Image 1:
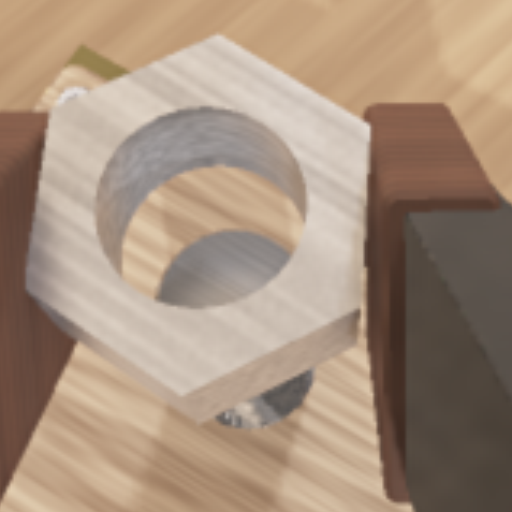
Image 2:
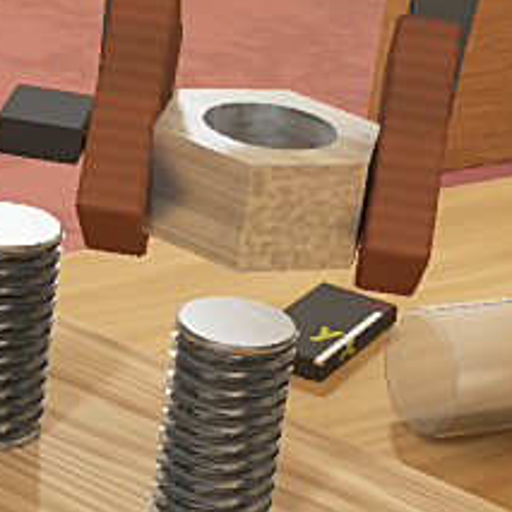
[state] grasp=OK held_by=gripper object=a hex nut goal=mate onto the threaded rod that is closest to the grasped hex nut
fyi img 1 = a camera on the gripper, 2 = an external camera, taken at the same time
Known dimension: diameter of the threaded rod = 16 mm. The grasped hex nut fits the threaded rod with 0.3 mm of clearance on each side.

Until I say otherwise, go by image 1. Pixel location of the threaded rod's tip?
(232, 302)
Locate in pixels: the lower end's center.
(215, 254)
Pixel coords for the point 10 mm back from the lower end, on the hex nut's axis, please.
(205, 218)
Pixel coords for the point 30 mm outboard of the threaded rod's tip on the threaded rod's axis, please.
(204, 202)
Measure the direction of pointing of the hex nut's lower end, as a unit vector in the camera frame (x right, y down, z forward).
[0.00, 0.37, 0.93]
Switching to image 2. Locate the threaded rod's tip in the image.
(237, 320)
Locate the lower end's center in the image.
(255, 229)
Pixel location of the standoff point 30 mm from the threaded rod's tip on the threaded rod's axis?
(269, 94)
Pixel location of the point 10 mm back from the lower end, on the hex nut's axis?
(266, 153)
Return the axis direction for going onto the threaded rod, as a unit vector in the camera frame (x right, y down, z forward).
[-0.15, 0.93, 0.33]
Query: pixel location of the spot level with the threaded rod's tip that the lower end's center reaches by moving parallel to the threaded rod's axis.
(241, 324)
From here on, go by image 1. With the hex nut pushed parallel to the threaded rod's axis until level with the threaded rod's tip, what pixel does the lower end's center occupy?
(226, 292)
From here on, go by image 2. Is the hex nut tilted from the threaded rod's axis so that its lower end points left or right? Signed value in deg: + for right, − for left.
0.0
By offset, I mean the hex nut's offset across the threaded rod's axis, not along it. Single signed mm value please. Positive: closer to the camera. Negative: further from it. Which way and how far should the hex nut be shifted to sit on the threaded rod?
-1.0
